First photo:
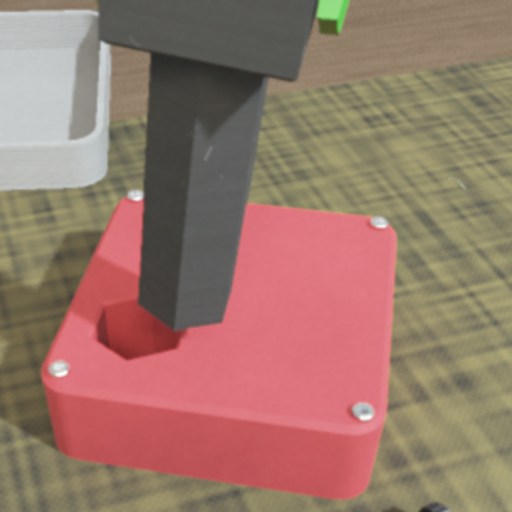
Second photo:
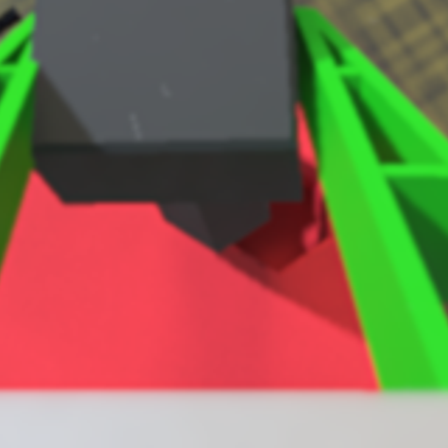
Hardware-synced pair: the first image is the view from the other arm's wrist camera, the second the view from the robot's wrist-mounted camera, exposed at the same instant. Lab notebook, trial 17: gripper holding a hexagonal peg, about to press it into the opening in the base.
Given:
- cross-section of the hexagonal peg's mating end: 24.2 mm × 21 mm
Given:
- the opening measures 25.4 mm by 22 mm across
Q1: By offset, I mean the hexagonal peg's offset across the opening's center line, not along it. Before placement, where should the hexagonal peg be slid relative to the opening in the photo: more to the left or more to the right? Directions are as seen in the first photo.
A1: It should be slid more to the left.

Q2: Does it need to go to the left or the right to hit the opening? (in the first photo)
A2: left

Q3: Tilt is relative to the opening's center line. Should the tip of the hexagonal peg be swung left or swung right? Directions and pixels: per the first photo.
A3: It should be swung right.

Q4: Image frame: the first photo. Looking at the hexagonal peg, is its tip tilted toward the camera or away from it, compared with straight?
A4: away

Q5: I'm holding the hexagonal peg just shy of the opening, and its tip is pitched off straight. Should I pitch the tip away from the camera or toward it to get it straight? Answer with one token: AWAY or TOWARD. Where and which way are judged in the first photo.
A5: TOWARD

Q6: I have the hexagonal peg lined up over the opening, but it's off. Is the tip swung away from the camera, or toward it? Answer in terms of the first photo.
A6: Away from the camera.

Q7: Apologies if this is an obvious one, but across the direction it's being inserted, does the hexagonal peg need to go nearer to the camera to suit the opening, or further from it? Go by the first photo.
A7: further

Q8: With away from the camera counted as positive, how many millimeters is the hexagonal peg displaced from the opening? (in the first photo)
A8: -4.2 mm
